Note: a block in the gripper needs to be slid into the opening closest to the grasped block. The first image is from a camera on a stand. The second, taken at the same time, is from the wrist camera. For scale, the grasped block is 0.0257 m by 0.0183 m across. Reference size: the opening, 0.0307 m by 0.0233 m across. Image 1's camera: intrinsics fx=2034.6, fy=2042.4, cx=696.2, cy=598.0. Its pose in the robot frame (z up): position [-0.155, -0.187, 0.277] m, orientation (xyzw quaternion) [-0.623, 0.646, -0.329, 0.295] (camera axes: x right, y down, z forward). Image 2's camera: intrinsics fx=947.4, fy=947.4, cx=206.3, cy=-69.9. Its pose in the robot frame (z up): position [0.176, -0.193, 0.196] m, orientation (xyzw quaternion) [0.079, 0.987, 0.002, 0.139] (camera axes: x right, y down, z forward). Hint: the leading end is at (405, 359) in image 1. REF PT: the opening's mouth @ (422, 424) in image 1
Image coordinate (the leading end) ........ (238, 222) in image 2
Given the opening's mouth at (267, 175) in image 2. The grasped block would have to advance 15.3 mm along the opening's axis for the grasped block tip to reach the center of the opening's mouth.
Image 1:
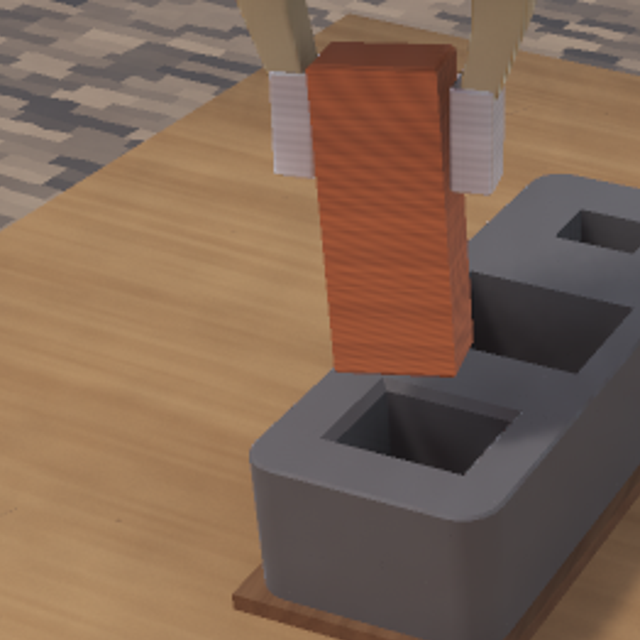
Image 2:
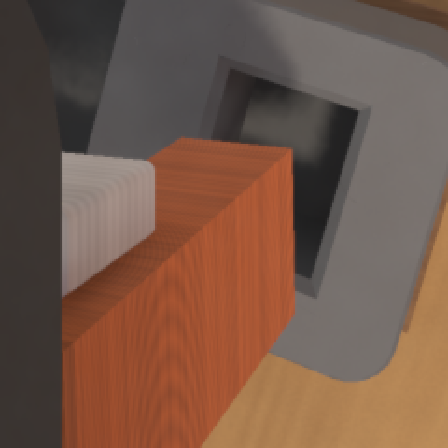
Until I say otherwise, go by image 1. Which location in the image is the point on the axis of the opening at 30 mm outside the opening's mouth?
(414, 301)
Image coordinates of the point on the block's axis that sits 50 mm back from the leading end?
(387, 125)
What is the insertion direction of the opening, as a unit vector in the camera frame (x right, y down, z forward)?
[-0.03, 0.79, 0.61]
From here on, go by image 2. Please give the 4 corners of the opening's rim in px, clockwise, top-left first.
(227, 69), (358, 113), (308, 284), (182, 235)
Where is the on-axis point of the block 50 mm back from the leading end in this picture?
(69, 384)
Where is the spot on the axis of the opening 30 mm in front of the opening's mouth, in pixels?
(222, 234)
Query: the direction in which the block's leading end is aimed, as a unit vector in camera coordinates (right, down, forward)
[0.40, -0.07, 0.92]
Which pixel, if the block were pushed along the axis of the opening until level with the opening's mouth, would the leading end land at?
(260, 193)
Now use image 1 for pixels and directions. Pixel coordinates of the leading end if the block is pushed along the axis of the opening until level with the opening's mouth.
(409, 420)
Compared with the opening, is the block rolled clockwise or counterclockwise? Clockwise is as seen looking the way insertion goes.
Counterclockwise
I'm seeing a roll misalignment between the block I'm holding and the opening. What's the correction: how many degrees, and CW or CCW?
16° CW
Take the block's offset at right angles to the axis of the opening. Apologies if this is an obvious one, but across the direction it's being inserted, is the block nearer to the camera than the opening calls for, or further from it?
further
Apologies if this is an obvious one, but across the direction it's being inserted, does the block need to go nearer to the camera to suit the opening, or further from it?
nearer
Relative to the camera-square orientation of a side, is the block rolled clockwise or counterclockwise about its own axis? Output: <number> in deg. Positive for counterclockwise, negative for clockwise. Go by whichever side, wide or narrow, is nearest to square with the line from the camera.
-15
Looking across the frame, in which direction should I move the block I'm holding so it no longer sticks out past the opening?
To the right.
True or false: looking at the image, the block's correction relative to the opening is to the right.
True
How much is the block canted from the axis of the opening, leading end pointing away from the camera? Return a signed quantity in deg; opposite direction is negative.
-8
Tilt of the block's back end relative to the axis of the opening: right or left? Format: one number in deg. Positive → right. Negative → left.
0
